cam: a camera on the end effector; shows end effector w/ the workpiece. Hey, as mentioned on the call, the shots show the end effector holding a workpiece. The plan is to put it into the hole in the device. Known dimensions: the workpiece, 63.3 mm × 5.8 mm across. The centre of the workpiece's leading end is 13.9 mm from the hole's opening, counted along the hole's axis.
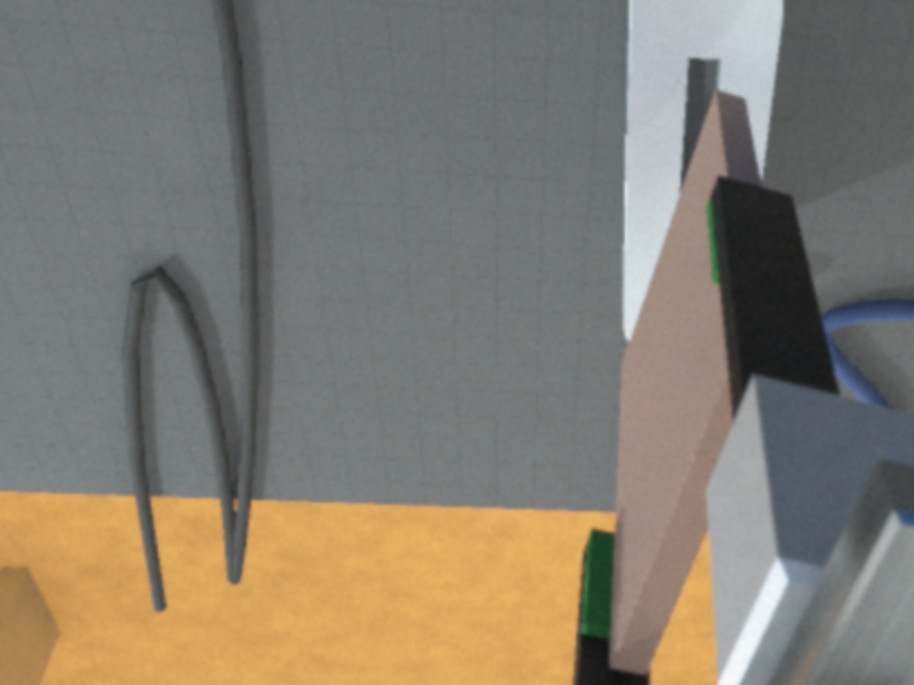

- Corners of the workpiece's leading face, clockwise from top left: [715, 88], [745, 97], [648, 368], [622, 361]
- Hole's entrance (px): [694, 189]

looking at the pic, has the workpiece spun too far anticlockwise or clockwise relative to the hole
clockwise

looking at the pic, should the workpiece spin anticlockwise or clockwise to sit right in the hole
anticlockwise
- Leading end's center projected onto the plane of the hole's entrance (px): [678, 193]
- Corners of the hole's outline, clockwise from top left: [688, 58], [721, 58], [699, 299], [672, 298]
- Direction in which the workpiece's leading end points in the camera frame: [-0.03, -0.49, 0.87]
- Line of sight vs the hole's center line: 40 degrees
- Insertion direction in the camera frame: [-0.04, -0.69, 0.73]

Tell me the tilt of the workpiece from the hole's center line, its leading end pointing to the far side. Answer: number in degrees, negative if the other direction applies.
+14

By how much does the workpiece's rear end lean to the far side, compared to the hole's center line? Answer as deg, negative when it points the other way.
-14
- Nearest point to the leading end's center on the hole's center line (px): [697, 234]
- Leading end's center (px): [679, 237]

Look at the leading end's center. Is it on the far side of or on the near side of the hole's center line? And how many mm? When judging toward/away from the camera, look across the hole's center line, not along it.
Far side, 0.7 mm

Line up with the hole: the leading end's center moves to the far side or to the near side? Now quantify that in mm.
Near side, 0.7 mm
